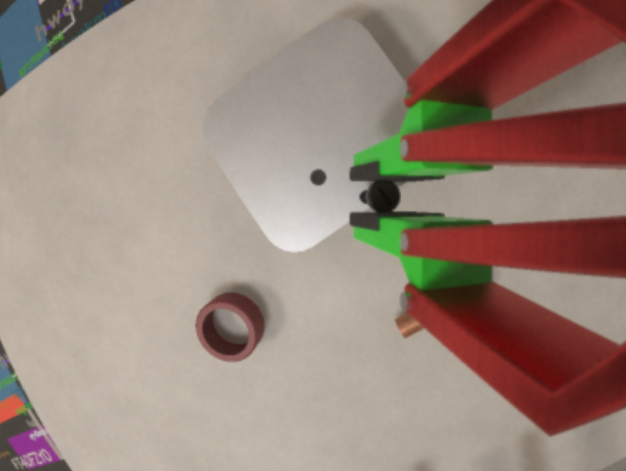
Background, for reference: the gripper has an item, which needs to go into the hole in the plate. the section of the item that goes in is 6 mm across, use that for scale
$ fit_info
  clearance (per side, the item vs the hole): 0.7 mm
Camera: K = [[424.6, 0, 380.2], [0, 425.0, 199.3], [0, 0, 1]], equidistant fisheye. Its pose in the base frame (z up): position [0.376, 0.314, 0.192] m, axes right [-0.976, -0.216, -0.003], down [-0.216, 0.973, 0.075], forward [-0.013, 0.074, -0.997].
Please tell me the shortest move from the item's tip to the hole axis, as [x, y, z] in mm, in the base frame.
[23.0, -3.2, 0.0]
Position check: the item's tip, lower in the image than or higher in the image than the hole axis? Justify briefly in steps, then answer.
Tip at (366, 197), hole at (318, 177)
Gap along the axis ≈ 9.5 mm
Pushed straight in, it lands at (366, 195)
Its miss has a component of 18.3 px down in the image
Scale that way ≈ 2.25 px/mm
Offset = 18.3 / 2.25 = 8.1 mm
So: Lower
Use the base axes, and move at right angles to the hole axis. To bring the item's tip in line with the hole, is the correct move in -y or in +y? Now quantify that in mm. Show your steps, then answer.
Move right ≈ -21.8 mm, along [-0.98, -0.22, 0.00]
Move down in the image ≈ -8.1 mm, along [-0.22, 0.98, 0.00]
y: -21.8 × -0.22 + -8.1 × 0.98 = -3.1 mm
So: -y, 3.1 mm
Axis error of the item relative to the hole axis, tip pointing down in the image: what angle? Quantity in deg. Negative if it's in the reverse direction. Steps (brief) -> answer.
Tip at (366, 197)
30 mm back along its center line: (381, 196)
If it were straight, that would be at (362, 202)
The difference has a component of 6.2 px up in the image
At about 2.84 px/mm, that's 6.2 / 2.84 = 2.2 mm
Its tail end leans asin(2.2 / 30) = 4° that way, so its tip points down in the image
So: +4
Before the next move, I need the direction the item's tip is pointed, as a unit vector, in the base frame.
[0.19, 0.12, -0.97]
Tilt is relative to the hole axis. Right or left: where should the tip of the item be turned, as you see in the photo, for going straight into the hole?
right
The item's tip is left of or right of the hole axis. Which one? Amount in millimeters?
Right, 21.8 mm
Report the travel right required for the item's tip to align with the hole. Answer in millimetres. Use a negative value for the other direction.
-21.8
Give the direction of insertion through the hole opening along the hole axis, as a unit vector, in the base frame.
[0.00, 0.00, -1.00]
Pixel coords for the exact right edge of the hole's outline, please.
(326, 177)
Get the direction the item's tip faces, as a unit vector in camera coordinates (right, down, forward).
[-0.21, 0.00, 0.98]
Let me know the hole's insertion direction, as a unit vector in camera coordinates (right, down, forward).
[0.00, -0.07, 1.00]
